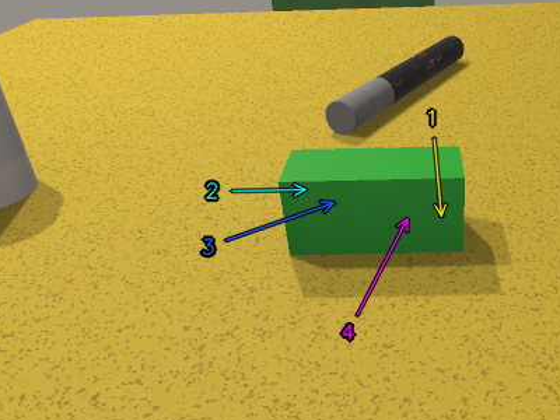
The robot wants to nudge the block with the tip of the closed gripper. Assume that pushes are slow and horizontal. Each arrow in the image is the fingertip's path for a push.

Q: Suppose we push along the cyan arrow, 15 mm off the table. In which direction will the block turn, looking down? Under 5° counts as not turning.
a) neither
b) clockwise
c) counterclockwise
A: a
